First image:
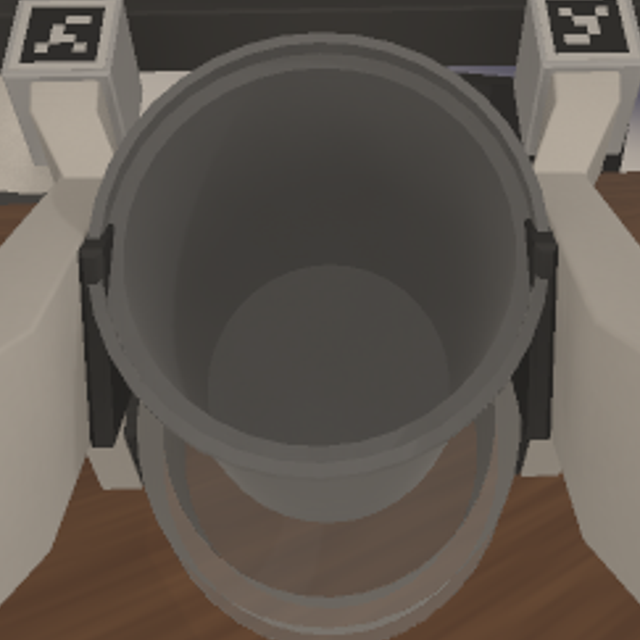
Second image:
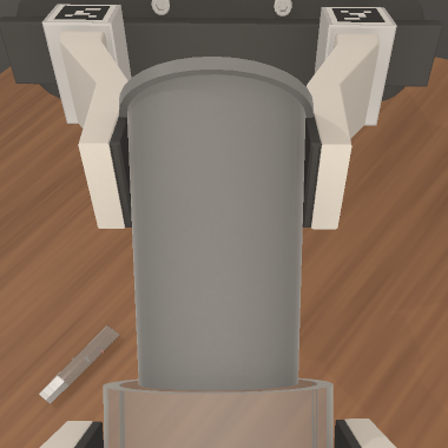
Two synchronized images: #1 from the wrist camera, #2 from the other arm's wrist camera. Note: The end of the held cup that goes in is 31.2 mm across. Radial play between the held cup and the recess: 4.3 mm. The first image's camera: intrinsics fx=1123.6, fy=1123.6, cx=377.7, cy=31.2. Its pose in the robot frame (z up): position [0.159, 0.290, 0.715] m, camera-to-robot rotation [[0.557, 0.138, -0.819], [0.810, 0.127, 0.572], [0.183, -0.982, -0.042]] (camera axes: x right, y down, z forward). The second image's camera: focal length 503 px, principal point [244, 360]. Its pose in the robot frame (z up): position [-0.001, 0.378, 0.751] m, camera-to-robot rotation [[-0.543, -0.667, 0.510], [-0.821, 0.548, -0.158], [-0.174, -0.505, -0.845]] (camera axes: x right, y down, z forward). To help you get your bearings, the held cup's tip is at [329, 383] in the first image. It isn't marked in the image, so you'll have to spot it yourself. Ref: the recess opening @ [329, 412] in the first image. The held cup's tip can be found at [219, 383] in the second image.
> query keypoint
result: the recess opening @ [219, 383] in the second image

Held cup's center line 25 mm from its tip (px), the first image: [325, 327]
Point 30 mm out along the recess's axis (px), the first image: [324, 348]
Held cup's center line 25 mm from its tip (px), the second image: [218, 256]
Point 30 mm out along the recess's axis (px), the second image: [218, 235]
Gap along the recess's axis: 0.2 mm
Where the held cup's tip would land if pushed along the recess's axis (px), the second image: [219, 384]
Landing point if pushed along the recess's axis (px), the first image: [329, 384]
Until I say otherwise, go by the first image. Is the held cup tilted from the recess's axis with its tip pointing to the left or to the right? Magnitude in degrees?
0.1° left
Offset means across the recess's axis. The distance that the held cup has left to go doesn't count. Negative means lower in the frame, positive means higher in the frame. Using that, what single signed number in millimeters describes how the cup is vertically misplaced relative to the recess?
+3.3 mm
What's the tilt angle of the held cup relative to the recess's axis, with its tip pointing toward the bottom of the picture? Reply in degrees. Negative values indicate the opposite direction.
0.0
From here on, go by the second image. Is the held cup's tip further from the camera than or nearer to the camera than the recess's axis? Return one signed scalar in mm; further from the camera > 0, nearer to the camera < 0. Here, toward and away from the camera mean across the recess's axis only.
-3.3
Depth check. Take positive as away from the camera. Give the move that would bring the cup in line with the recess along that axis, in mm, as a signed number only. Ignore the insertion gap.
+3.3
